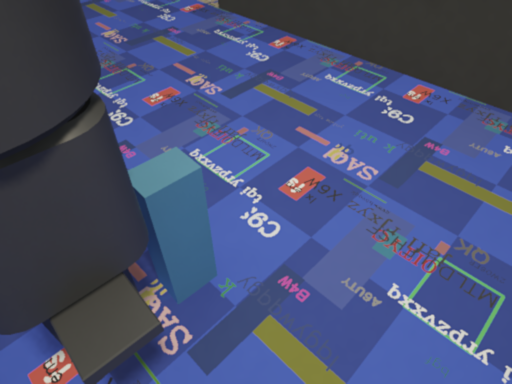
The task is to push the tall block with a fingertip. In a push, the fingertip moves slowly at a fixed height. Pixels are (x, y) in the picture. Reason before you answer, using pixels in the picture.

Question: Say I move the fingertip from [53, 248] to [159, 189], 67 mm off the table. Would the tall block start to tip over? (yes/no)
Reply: Center of mass: [177, 233]
The push is 67 mm up, and the edge of the base is 12 mm past the center of mass.
Tipping takes table friction over about 0.2, and most tables have more.
Answer: yes
